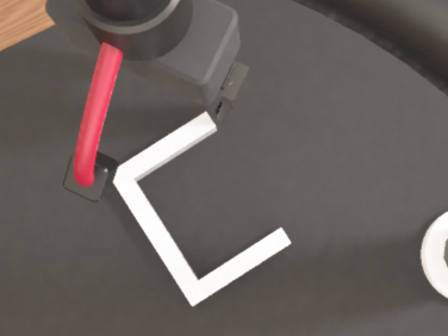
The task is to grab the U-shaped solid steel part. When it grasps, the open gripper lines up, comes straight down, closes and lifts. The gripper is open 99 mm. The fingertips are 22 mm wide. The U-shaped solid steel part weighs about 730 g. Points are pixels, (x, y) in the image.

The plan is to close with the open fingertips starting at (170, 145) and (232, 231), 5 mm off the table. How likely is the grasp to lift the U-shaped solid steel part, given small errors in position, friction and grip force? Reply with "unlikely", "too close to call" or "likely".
unlikely
